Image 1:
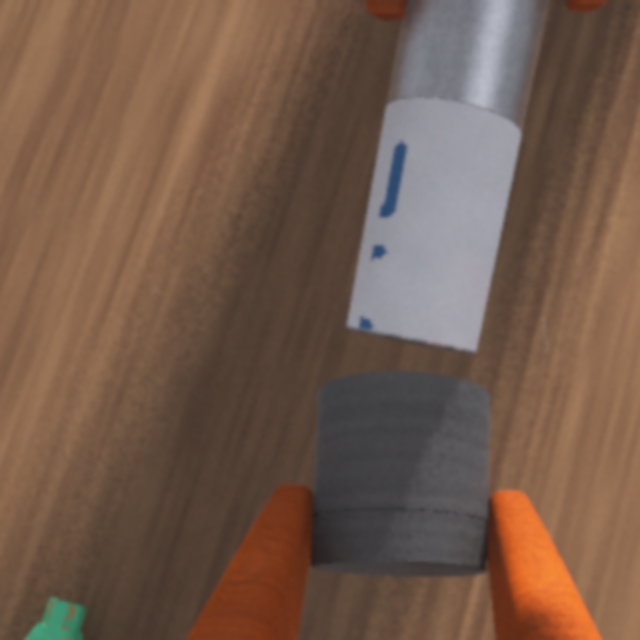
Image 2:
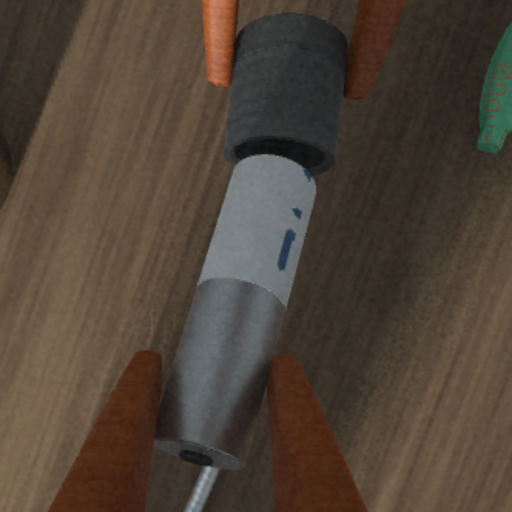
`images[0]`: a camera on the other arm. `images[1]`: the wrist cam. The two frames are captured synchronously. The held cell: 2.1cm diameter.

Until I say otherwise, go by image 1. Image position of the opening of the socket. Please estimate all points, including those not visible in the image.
(403, 397)
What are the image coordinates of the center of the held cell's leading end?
(410, 341)
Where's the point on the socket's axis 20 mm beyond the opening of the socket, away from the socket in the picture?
(407, 281)
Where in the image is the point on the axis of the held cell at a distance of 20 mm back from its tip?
(436, 212)
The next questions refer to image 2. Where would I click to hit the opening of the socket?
(278, 158)
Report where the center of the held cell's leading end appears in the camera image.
(274, 183)
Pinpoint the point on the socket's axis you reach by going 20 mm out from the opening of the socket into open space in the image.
(270, 237)
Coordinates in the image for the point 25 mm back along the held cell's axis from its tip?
(249, 271)
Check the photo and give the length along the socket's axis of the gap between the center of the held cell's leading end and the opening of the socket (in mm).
7.8
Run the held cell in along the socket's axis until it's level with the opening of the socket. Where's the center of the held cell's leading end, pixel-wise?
(277, 151)
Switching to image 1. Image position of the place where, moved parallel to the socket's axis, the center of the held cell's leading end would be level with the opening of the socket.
(409, 389)
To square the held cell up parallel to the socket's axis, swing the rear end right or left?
Left
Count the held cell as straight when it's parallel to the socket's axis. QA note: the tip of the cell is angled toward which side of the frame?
Left
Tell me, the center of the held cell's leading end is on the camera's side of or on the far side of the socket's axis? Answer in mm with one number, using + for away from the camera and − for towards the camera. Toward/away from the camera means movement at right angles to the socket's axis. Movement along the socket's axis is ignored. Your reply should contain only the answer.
-4.8
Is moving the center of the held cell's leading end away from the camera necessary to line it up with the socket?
Yes
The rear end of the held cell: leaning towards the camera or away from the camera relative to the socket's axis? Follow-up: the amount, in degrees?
18° towards
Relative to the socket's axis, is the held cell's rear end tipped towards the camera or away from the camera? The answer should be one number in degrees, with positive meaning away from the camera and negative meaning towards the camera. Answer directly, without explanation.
-18
